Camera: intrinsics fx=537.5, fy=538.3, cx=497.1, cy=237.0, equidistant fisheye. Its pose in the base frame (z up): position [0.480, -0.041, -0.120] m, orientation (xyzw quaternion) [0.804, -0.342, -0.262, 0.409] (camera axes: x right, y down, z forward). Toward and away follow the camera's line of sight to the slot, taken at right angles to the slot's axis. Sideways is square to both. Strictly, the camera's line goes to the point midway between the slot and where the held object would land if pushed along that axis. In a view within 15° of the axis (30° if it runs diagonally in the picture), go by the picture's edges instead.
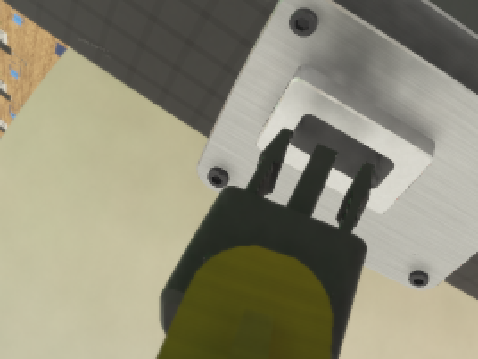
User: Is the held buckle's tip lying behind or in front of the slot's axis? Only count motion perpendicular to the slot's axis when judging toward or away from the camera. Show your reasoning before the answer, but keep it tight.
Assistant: Leading end at (322, 162), slot at (341, 152)
Gap along the axis ≈ 8.0 mm
Pushed straight in, it lands at (332, 133)
Its miss has a component of 15.3 px toward the viewer
Scale that way ≈ 4.37 px/mm
Offset = 15.3 / 4.37 = 3.5 mm
Answer: in front
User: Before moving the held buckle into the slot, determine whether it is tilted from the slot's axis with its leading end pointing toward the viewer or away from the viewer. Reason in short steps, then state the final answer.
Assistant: Leading end at (322, 162)
20 mm back along its center line: (284, 246)
If it were straight, that would be at (292, 255)
The difference has a component of 6.5 px toward the viewer
At about 4.51 px/mm, that's 6.5 / 4.51 = 1.4 mm
Its tail end leans asin(1.4 / 20) = 4° that way, so its leading end points away from the viewer
Answer: away
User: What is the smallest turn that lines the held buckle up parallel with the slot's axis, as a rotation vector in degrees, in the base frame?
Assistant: [5, -3, -1]
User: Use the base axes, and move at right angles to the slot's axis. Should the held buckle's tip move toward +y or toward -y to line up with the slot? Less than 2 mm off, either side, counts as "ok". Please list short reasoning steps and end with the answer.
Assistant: Move to the right ≈ 2.6 mm, along [0.23, -0.97, -0.06]
Move away from the viewer ≈ 3.5 mm, along [-0.94, -0.24, 0.23]
y: 2.6 × -0.97 + 3.5 × -0.24 = -3.4 mm
Answer: -y
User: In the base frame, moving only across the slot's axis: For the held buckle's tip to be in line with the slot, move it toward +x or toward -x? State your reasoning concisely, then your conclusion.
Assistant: Move to the right ≈ 2.6 mm, along [0.23, -0.97, -0.06]
Move away from the viewer ≈ 3.5 mm, along [-0.94, -0.24, 0.23]
x: 2.6 × 0.23 + 3.5 × -0.94 = -2.7 mm
Answer: -x
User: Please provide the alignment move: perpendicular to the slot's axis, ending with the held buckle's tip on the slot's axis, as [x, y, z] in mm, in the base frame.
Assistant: [-2.7, -3.3, 0.7]
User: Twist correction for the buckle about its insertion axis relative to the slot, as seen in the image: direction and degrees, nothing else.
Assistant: clockwise 12°
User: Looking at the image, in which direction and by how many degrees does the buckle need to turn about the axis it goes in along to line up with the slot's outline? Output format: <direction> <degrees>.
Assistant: clockwise 12
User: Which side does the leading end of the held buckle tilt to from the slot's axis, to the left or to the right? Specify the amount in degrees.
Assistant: right, 4°
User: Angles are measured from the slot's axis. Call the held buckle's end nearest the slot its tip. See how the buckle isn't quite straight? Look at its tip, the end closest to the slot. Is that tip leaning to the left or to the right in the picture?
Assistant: Right
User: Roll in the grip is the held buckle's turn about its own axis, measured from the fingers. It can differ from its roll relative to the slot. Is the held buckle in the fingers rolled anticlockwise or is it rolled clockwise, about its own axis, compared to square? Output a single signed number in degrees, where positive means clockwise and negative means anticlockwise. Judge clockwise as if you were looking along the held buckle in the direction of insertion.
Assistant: -1
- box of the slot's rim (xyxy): [286, 110, 398, 190]
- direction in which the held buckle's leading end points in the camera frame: [0.02, -0.67, 0.75]
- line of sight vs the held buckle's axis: 38°
